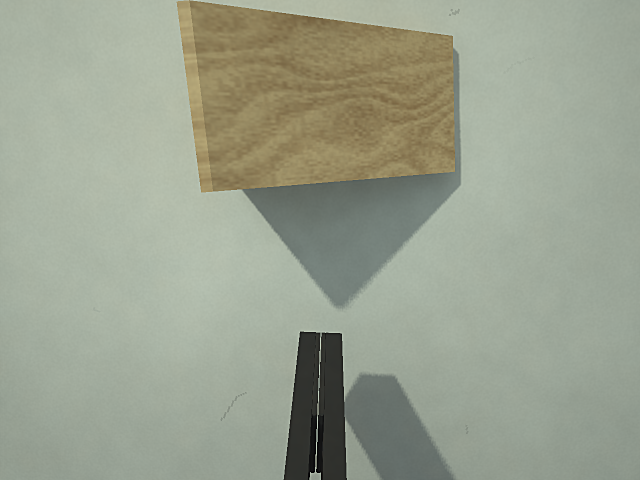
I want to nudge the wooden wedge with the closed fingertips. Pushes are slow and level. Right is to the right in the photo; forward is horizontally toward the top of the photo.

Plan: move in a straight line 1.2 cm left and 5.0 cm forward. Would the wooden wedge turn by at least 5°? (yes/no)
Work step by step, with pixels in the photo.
The push goes from [319, 361] to [259, 122].
In the photo, it goes mostly up.
The center of mass is at [309, 112]. Projected to the push's height, it's at [308, 108].
The push's line passes left of the center of mass.
Pushing up, left of the center of mass, turns it clockwise.
Answer: yes

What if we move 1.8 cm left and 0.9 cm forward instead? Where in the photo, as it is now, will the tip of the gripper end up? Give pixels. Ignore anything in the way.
[234, 320]

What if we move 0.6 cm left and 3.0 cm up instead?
[274, 463]
